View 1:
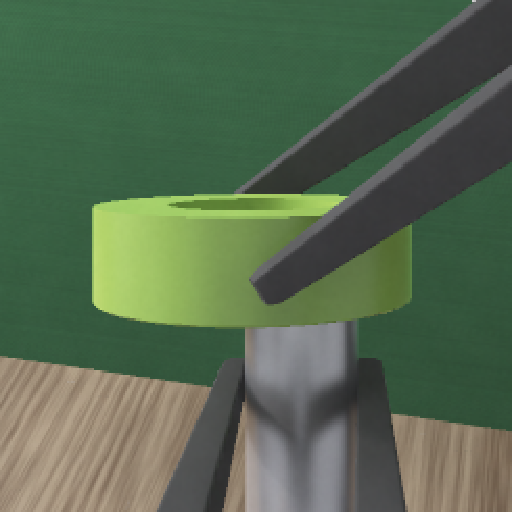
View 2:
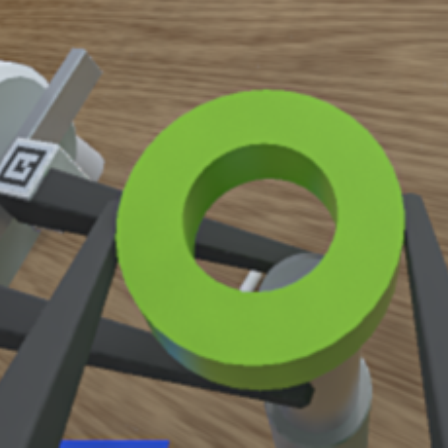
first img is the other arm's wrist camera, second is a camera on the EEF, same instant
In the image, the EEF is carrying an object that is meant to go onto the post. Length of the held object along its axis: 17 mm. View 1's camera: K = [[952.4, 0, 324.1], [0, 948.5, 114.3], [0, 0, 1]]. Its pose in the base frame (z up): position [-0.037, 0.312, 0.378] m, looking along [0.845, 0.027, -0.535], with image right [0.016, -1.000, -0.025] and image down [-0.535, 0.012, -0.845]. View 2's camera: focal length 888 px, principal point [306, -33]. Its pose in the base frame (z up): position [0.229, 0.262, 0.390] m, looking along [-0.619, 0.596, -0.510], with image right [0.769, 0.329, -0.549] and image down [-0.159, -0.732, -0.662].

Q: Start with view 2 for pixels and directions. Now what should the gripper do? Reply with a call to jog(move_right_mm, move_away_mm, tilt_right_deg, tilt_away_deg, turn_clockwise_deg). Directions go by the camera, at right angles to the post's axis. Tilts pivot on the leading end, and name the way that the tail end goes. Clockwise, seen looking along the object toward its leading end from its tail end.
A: jog(7.5, -12.8, 0, 1, 0)
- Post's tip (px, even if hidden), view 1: [300, 288]
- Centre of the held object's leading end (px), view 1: [254, 296]
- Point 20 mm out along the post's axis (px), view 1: [299, 187]
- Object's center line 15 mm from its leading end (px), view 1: [254, 214]
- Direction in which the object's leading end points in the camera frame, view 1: [0.00, 1.00, -0.02]
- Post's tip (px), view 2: [309, 301]
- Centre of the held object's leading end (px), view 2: [266, 246]
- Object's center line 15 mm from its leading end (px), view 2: [260, 217]
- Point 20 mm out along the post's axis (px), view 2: [306, 264]
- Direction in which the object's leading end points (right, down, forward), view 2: [0.04, 0.63, 0.77]
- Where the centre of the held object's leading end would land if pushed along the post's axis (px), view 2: [266, 248]
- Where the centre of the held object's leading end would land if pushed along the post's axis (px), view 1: [254, 300]
